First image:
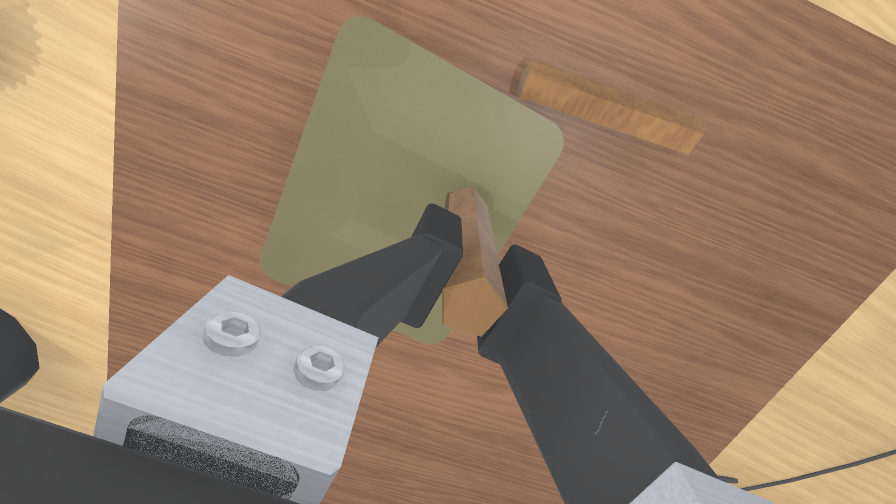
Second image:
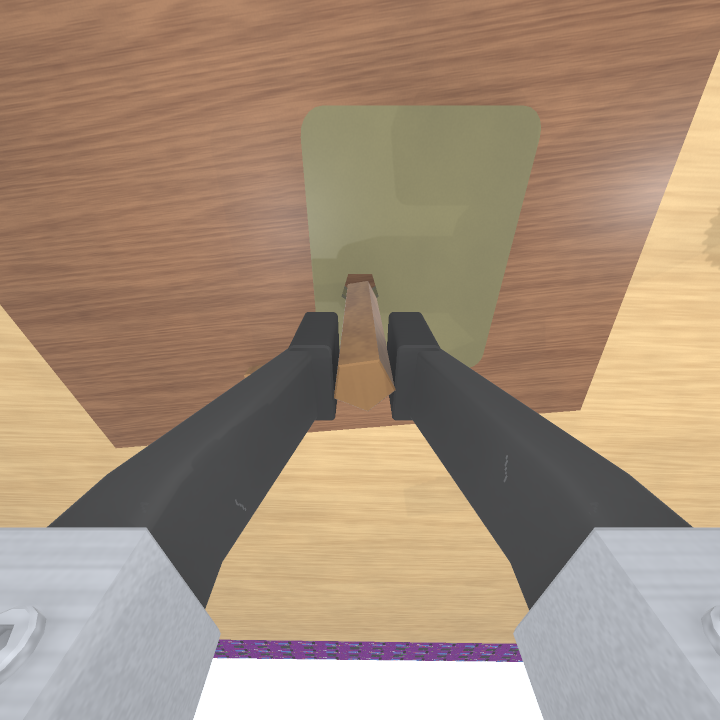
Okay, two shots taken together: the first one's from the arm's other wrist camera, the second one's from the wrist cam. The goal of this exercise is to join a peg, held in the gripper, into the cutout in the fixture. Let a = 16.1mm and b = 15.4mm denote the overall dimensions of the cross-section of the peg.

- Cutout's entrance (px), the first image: (463,209)
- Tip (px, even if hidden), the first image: (466,204)
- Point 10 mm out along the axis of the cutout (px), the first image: (464,217)
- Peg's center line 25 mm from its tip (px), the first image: (467,226)
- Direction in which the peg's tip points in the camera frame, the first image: [0.03, -0.41, 0.91]
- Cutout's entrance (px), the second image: (360,290)
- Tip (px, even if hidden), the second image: (360,295)
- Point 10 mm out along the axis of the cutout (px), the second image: (360,296)
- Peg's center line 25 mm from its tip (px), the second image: (360,312)
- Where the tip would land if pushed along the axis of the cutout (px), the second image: (360,295)
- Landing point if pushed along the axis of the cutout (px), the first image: (466,204)
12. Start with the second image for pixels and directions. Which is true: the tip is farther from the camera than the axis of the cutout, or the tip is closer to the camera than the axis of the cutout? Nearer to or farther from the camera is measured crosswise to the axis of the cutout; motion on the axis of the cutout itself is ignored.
Farther
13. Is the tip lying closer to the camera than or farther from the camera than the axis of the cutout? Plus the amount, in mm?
2.5 mm farther
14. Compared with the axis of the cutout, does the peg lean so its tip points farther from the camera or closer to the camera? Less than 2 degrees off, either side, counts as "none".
none
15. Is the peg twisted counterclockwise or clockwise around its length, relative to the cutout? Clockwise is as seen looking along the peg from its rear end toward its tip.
Counterclockwise
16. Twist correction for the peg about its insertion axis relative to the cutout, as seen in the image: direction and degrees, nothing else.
clockwise 9°
